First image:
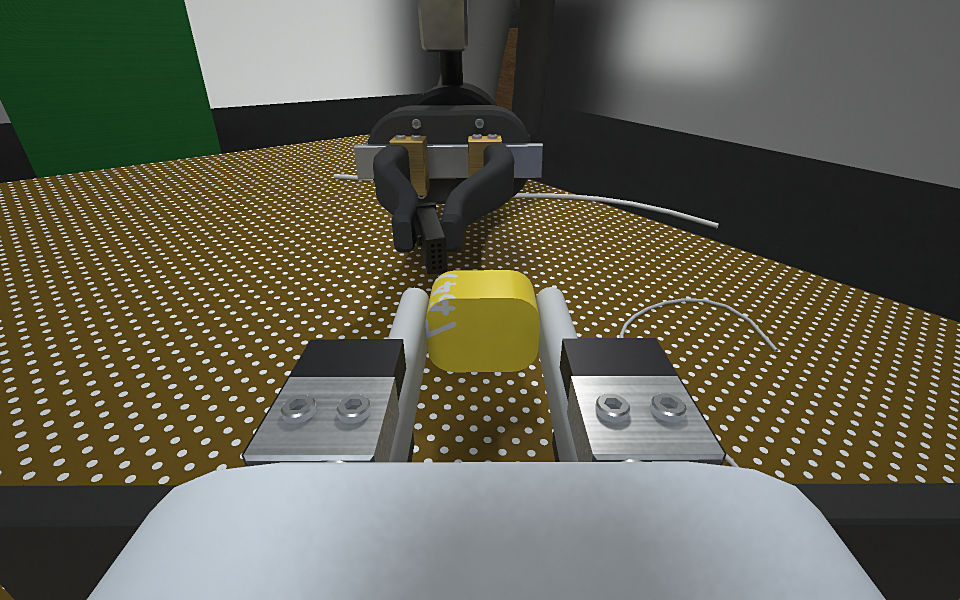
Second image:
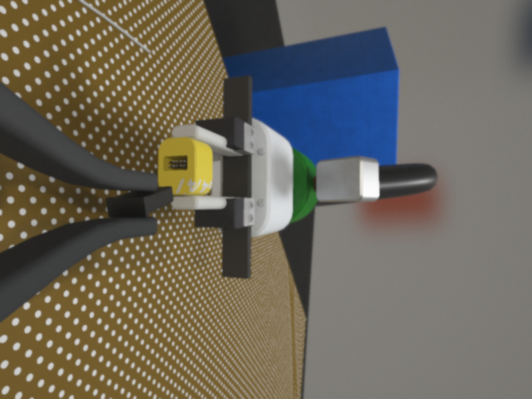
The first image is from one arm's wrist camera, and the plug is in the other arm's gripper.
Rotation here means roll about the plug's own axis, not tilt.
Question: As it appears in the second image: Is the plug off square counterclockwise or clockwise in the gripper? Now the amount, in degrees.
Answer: counterclockwise, 1.0 degrees
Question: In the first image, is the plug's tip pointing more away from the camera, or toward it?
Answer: toward
